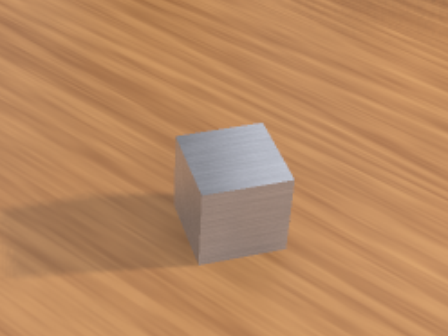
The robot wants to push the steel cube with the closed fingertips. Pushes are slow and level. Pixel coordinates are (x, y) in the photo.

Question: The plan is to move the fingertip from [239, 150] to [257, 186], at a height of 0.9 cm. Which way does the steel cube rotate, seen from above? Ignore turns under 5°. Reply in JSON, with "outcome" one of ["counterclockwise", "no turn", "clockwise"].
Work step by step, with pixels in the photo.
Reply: In the photo, it goes mostly down.
The center of mass is at [231, 193]. Projected to the push's height, it's at [229, 212].
The push's line passes right of the center of mass.
Pushing down, right of the center of mass, turns it clockwise.
Answer: {"outcome": "clockwise"}
